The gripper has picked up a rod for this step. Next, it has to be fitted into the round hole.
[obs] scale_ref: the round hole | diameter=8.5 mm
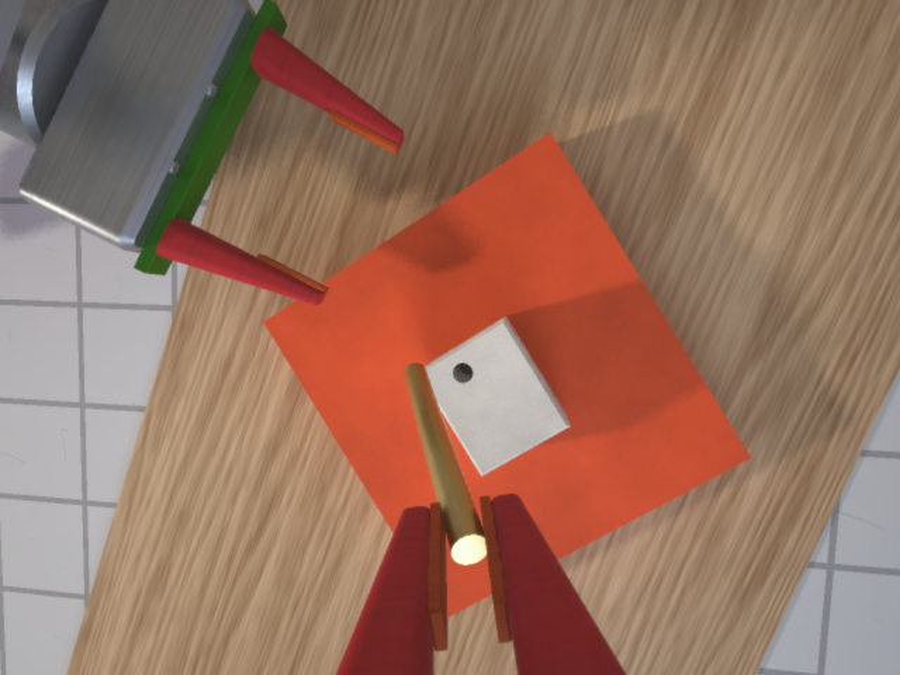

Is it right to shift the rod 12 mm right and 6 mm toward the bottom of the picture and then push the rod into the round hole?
Not yet. Swing the rod's rear end 18° left and 19° toward the top of the picture, pivoting on its tip. Then make that move, and guide it straight in.
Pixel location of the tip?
(414, 373)
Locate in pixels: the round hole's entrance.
(462, 373)
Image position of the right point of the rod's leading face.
(426, 371)
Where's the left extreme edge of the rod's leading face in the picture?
(403, 374)
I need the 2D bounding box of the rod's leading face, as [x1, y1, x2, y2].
[403, 362, 426, 383]
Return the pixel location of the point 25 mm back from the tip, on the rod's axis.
(427, 412)
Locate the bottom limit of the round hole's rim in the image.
(462, 383)
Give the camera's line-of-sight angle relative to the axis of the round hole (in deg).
10°
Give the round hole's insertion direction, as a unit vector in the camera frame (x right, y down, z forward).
[0.13, -0.08, 0.99]
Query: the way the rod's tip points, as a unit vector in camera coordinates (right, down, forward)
[-0.20, -0.40, 0.89]
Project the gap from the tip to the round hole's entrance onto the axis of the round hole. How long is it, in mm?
Unclear when looking along the axis: about 25 to 49 mm. A look from the side would help.
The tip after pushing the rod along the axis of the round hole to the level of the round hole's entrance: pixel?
(435, 357)
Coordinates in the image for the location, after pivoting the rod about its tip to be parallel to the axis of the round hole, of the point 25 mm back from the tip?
(398, 385)
